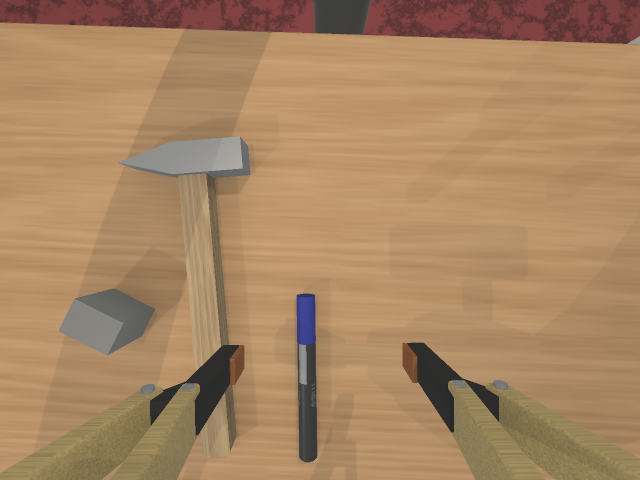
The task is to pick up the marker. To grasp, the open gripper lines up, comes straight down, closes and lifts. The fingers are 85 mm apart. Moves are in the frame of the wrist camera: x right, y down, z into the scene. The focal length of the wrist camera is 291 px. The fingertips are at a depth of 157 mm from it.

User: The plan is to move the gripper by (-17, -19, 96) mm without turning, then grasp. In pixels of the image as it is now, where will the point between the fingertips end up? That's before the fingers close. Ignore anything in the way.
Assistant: (302, 290)

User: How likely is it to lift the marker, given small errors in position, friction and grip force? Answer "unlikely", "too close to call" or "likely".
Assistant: too close to call
